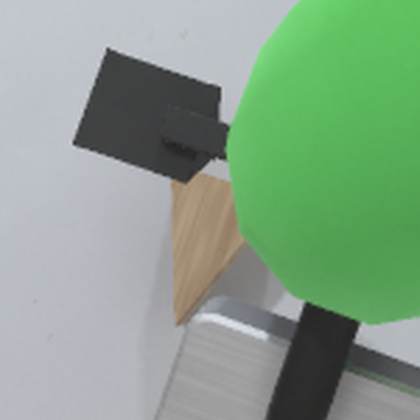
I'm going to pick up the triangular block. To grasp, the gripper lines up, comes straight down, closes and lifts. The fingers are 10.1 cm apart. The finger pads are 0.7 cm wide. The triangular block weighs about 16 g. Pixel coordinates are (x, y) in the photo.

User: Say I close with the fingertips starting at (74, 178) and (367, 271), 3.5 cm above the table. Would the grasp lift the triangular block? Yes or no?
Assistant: No
